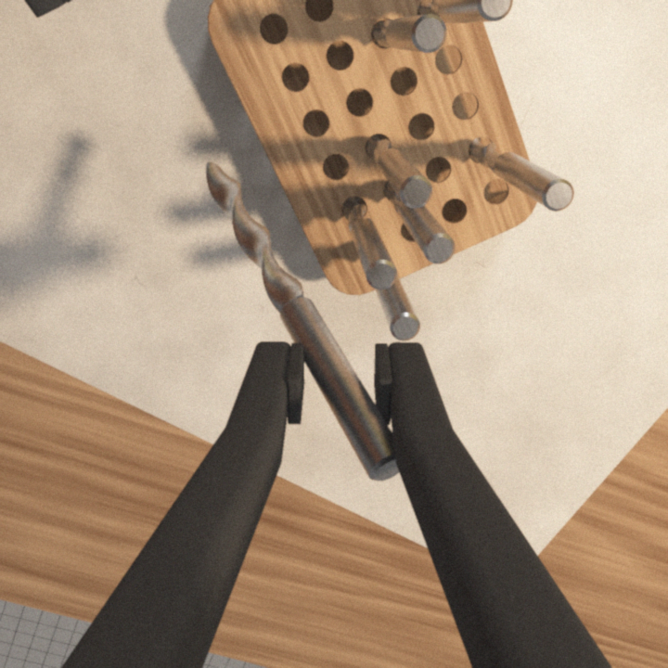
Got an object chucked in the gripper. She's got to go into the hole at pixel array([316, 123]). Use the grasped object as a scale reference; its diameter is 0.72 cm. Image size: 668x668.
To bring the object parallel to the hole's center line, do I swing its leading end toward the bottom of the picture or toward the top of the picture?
down
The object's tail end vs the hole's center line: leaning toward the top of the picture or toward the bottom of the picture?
down
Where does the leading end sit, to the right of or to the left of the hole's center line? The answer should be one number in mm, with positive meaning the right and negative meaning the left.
-26.1
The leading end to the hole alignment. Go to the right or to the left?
right
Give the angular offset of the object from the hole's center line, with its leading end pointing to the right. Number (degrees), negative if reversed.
-21.5
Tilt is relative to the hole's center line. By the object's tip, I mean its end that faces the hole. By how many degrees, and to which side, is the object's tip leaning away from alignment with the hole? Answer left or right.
21.5 degrees, left
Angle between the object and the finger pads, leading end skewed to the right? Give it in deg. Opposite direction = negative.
-25.4
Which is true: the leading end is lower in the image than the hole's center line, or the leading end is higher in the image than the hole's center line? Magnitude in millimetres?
lower, 5.8 mm
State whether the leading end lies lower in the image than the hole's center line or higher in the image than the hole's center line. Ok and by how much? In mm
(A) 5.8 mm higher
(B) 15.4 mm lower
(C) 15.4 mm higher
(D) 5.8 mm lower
D
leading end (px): (215, 172)
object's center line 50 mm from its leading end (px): (297, 312)
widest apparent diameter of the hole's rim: 28 px
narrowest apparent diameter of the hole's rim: 27 px
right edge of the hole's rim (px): (329, 123)
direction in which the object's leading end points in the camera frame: [-0.42, -0.69, 0.59]
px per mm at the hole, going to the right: 3.4
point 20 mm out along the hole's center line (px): (319, 132)
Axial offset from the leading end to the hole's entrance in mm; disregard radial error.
Hard to tell when looking along the axis: roughly 33 to 56 mm. A look from the side would help.
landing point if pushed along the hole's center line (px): (228, 144)
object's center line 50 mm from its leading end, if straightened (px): (190, 223)
